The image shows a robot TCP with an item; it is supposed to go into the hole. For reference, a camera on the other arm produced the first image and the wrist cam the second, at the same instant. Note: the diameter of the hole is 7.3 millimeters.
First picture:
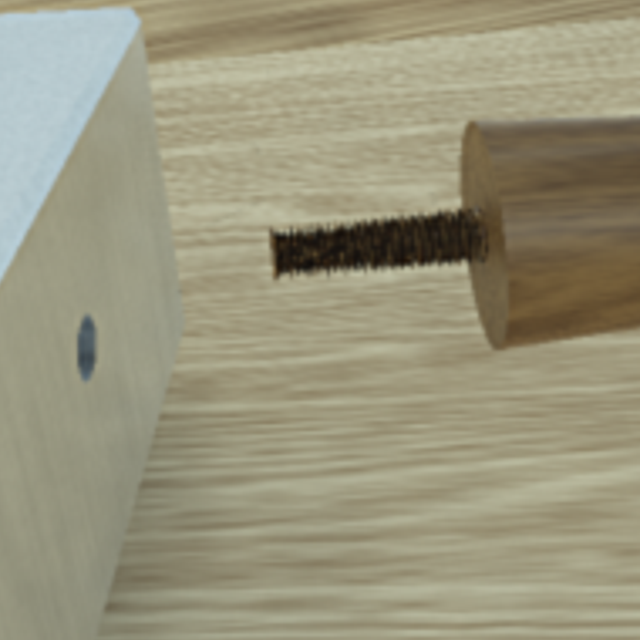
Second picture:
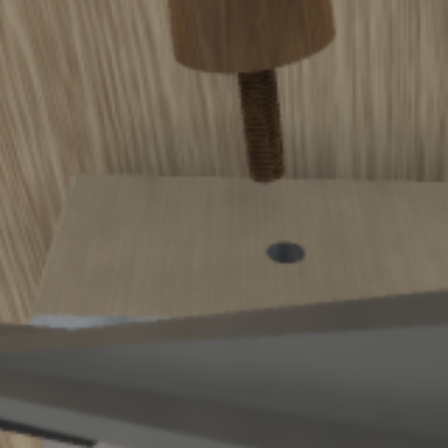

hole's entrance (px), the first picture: [87, 348]
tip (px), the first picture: [271, 254]
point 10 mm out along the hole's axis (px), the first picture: [176, 349]
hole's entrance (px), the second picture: [285, 252]
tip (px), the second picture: [267, 174]
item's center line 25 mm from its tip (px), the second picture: [250, 17]
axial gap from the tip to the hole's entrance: 20.4 mm
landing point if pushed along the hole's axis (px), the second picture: [261, 280]
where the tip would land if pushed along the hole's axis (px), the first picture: [84, 254]
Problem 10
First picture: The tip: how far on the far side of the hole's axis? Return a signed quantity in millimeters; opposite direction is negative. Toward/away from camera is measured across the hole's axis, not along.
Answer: -1.5
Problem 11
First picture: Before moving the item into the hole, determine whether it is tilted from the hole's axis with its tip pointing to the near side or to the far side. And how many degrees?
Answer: near side, 6.8°
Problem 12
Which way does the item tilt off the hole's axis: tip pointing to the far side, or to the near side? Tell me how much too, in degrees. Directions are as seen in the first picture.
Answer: near side, 6.8°
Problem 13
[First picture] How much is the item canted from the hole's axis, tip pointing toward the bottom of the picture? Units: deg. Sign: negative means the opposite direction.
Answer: +5.4
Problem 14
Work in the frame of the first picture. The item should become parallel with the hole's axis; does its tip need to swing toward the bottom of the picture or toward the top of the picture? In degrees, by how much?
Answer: up, 5.4°
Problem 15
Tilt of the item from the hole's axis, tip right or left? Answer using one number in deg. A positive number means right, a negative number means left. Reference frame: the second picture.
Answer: +8.6
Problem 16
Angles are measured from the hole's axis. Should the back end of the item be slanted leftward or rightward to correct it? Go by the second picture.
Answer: It should be slanted rightward.
